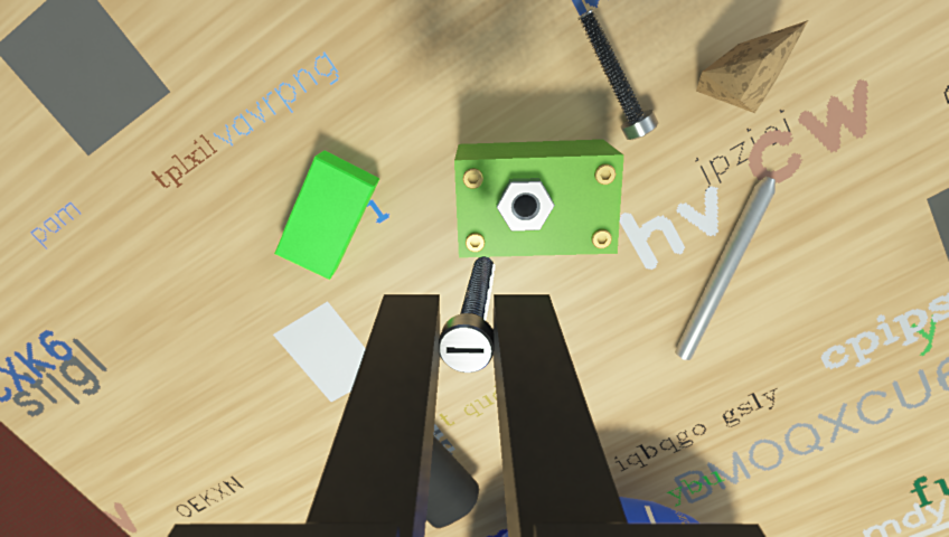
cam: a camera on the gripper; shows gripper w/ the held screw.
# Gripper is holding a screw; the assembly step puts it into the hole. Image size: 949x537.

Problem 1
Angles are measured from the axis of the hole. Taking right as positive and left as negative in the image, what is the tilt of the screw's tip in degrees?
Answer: 5.4°
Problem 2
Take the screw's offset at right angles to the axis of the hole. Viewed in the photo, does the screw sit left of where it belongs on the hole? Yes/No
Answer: Yes
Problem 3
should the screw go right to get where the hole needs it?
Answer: yes
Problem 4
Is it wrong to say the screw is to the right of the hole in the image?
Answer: Yes
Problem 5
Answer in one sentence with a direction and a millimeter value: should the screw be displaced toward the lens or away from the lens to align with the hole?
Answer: It should be displaced 9 mm toward the lens.
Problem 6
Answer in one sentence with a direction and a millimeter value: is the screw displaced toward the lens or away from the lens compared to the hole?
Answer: It is displaced 9 mm away from the lens.
